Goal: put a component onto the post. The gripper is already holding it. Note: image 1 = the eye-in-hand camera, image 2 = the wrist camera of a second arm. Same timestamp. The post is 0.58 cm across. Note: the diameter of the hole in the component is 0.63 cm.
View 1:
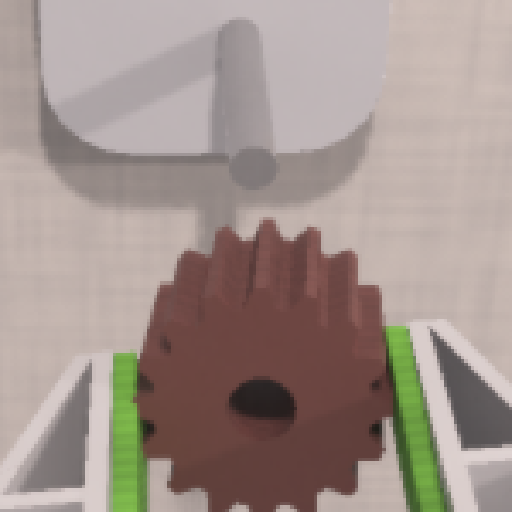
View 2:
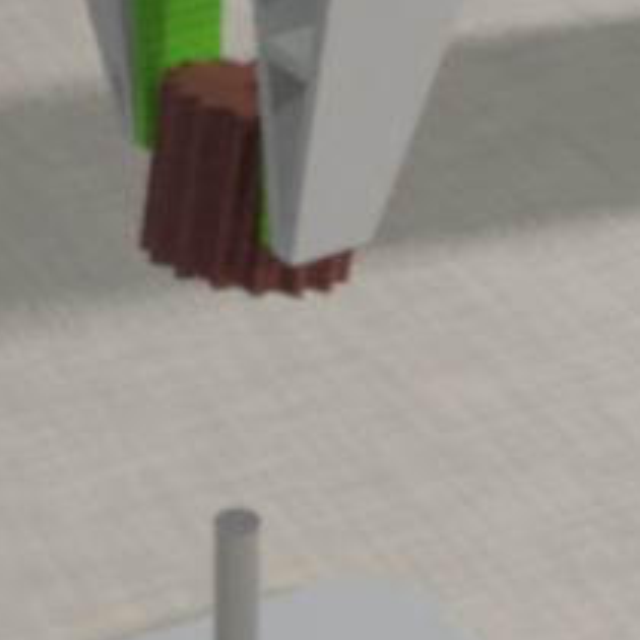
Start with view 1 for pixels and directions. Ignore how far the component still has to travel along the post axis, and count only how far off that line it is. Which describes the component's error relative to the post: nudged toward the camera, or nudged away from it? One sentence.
It's nudged toward the camera.
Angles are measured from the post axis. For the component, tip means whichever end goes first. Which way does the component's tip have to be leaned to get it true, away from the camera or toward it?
Toward
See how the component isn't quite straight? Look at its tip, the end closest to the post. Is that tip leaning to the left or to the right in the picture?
Right
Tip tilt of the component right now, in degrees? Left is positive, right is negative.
-4°
